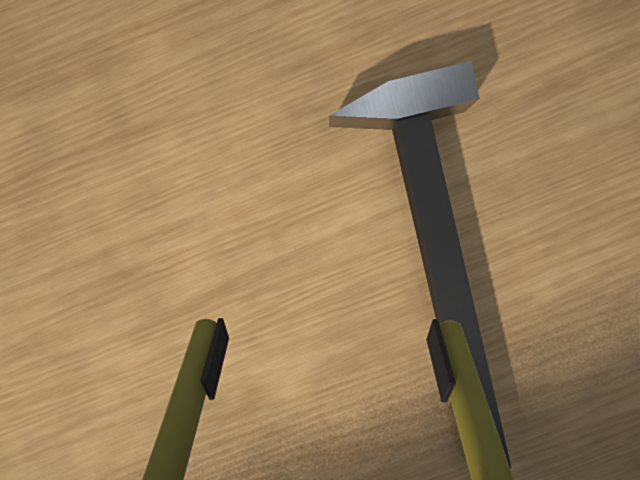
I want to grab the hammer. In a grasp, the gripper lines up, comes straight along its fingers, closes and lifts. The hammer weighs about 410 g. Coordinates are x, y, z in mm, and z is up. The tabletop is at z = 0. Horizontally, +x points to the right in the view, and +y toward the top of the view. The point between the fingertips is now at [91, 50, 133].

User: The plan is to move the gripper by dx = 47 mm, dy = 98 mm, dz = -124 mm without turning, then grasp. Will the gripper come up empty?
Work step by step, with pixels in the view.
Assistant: Open fingertips: [345, 137] and [446, 137]
Their height above the table: 9 mm
Way in: clear.
The fingers overlap it by 17 mm from their tips.
Width at the pads: 22 mm
Once gripped, the pads press on it head-on.
Weight: about 410 g
Center of mass: [417, 129]
The pads can hold that.
Answer: No

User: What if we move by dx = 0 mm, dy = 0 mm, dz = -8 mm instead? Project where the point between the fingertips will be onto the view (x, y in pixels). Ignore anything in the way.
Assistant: [327, 322]

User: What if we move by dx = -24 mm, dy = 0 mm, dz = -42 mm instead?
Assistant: [276, 303]

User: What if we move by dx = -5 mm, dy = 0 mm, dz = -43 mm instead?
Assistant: [317, 303]

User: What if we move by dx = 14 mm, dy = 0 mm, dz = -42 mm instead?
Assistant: [357, 304]

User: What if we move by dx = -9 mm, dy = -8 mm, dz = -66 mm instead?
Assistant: [310, 310]

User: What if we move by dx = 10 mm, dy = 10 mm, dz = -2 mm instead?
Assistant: [356, 297]

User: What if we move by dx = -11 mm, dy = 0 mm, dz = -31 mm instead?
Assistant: [300, 308]

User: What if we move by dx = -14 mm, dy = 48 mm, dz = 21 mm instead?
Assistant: [279, 177]
